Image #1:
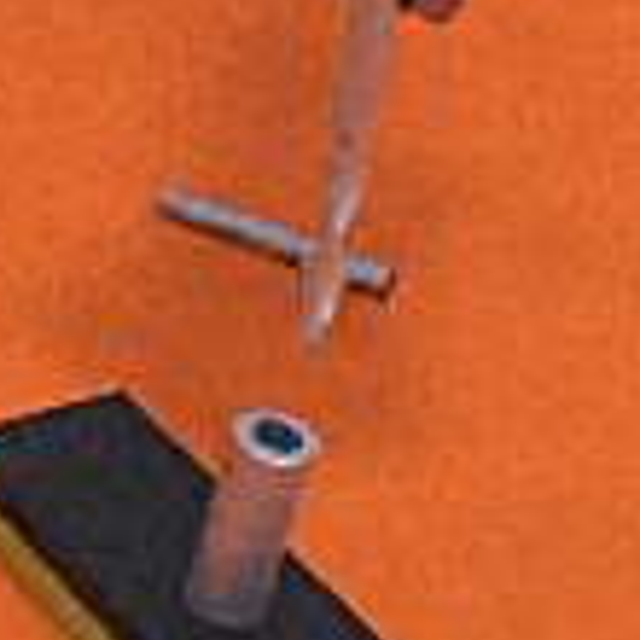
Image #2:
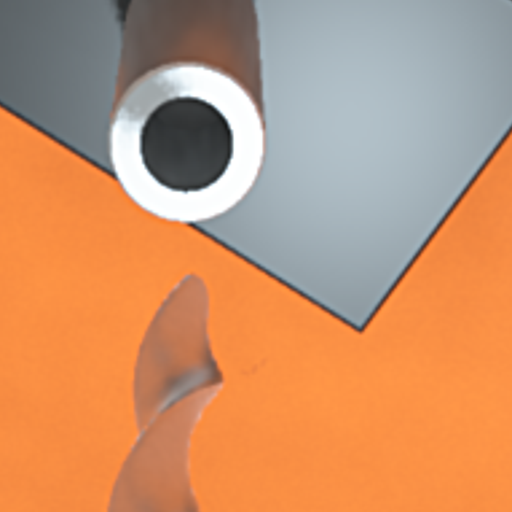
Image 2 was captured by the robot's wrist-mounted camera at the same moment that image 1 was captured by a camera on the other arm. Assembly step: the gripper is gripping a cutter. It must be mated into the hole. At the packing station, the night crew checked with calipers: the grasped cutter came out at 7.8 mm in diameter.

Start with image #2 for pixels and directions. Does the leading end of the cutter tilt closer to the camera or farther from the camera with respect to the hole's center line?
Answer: closer

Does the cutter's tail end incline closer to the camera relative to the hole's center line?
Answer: no
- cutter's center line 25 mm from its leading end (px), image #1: [332, 215]
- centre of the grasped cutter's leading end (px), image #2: [189, 312]
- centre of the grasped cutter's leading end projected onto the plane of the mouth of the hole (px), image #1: [269, 455]
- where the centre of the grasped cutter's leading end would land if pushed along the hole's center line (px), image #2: [192, 210]
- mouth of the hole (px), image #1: [277, 436]
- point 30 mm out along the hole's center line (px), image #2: [181, 266]

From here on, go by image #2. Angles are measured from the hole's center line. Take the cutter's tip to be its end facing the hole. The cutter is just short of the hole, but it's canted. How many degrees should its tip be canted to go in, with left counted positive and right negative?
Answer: +4.0°

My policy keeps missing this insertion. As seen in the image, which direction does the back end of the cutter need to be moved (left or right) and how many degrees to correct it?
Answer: Right, 4.0 degrees

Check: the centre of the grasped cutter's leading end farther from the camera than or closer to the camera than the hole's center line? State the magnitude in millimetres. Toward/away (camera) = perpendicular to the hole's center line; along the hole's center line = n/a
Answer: 6.4 mm farther
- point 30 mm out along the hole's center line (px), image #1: [323, 293]
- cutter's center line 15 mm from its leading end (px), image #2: [173, 412]
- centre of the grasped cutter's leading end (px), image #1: [307, 338]
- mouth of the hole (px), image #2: [186, 145]
